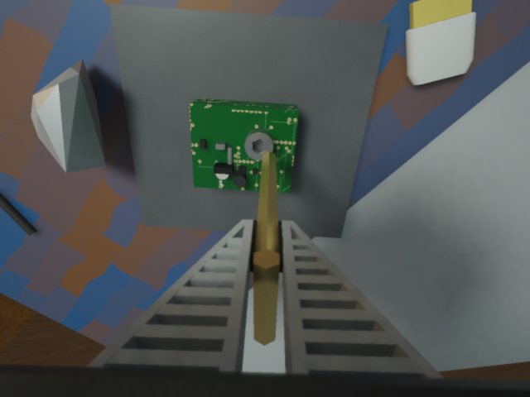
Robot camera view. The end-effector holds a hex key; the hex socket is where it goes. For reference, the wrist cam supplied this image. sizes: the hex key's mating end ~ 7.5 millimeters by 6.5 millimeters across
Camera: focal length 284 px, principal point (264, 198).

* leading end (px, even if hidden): (269, 157)
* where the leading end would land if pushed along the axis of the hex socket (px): (269, 150)
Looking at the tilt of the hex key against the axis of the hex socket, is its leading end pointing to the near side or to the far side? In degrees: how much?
near side, 3.3°
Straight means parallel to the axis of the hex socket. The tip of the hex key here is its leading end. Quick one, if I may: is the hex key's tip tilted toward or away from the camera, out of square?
Toward
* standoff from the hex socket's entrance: 11.5 mm
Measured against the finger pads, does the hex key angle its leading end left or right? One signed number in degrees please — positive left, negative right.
0.0
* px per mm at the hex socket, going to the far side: 1.9
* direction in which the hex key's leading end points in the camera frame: [0.02, -0.50, 0.87]
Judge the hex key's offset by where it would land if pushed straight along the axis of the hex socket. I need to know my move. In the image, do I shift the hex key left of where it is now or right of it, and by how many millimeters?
Left of it, 5.5 mm
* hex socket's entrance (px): (259, 146)
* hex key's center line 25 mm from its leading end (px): (268, 180)
